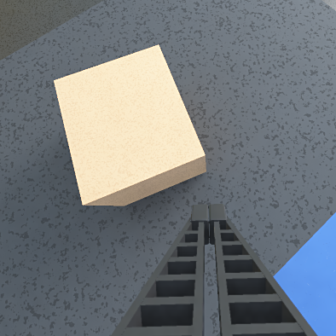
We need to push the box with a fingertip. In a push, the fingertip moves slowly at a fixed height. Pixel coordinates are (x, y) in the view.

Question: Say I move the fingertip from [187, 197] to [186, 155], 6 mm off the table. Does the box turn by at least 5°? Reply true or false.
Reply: true

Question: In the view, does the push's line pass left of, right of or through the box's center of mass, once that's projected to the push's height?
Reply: Right of it
